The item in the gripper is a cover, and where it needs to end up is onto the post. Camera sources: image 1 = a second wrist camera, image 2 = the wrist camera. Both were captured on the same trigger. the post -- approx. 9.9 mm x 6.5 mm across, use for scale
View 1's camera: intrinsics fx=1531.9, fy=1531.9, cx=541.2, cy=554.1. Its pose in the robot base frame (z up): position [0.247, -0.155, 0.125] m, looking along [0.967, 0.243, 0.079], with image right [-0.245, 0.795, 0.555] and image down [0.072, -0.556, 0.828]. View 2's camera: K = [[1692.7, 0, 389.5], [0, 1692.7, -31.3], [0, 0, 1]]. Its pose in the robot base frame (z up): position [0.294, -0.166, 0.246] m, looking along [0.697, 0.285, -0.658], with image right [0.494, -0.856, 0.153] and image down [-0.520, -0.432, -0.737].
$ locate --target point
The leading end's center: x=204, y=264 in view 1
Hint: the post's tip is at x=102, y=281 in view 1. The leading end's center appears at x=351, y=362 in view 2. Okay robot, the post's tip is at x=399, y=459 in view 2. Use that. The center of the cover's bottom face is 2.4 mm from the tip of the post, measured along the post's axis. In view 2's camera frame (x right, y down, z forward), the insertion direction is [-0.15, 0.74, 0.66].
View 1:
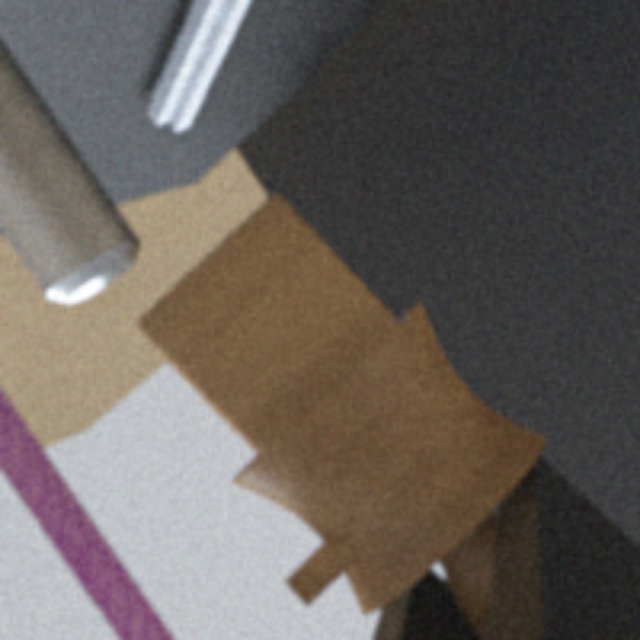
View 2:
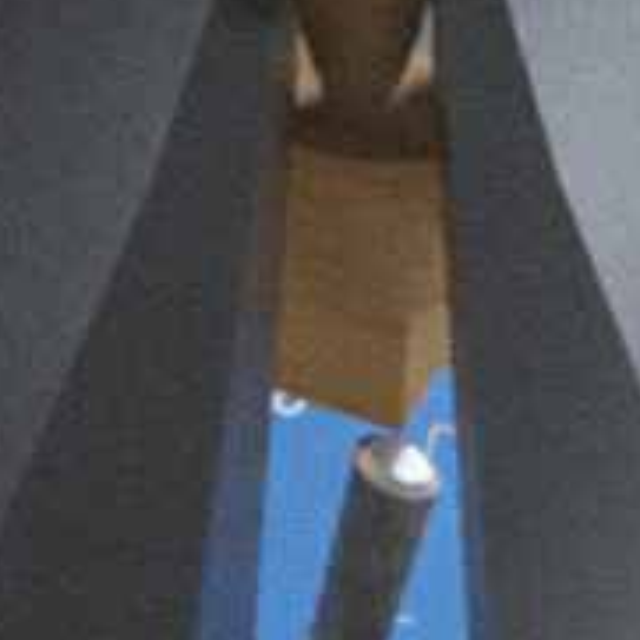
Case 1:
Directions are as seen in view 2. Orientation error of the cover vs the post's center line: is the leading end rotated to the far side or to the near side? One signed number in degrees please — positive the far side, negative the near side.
-8
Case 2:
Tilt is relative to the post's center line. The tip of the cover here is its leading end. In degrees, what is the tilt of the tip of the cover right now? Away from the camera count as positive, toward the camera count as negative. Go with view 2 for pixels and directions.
-8°
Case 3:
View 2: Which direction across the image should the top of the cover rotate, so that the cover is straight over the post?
Right
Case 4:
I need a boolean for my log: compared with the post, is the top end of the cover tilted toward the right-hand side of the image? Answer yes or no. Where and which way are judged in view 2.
no
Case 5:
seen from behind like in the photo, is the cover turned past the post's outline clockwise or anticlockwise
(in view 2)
anticlockwise
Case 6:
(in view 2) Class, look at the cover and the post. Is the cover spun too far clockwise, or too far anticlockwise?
anticlockwise
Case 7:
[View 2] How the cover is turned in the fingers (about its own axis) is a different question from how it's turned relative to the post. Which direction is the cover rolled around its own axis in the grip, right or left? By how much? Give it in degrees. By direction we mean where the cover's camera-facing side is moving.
Left, 24°
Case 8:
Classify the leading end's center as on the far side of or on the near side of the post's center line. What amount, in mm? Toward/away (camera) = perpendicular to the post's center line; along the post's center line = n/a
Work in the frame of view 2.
Far side, 8.3 mm
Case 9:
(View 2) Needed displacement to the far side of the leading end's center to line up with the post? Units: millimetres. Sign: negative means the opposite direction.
-8.3
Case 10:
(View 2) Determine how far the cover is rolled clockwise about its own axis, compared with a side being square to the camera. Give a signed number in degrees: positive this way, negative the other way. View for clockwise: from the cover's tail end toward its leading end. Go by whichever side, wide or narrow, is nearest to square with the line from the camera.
23
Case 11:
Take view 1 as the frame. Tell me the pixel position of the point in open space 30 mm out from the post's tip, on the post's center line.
x=289, y=553
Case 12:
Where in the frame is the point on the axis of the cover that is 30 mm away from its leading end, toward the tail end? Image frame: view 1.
x=419, y=488
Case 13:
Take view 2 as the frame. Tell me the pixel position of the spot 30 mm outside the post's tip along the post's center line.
x=450, y=281
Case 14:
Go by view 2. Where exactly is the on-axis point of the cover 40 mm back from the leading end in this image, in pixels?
x=359, y=55
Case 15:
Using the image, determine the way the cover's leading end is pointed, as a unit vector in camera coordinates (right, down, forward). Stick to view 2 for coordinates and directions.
[-0.03, 0.85, 0.53]
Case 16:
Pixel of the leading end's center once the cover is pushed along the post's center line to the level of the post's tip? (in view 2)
x=348, y=375
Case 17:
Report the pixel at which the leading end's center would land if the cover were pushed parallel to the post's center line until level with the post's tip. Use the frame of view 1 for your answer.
x=190, y=244
